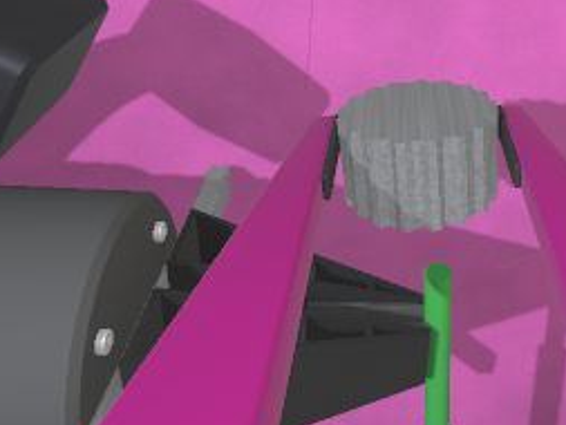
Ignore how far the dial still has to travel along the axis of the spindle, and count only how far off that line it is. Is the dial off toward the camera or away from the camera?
away from the camera
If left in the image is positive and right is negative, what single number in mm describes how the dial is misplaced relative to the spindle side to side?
+3.3 mm
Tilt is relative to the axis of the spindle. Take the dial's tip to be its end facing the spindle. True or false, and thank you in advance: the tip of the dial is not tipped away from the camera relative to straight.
True
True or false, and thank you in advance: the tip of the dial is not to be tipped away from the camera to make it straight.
False
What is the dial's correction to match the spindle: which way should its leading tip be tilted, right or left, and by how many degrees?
Left, 2.5 degrees
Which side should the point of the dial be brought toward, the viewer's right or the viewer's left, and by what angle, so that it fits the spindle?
The viewer's left, 2.5°
